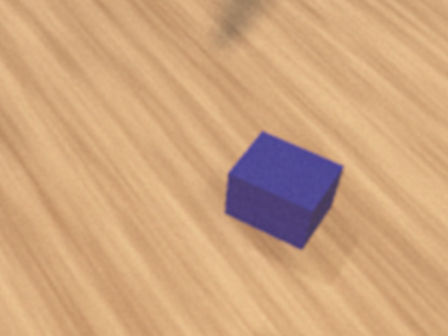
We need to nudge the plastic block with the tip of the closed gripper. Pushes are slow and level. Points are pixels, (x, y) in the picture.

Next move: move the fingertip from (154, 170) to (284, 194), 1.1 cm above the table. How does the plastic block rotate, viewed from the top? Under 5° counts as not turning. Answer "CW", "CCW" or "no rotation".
CCW
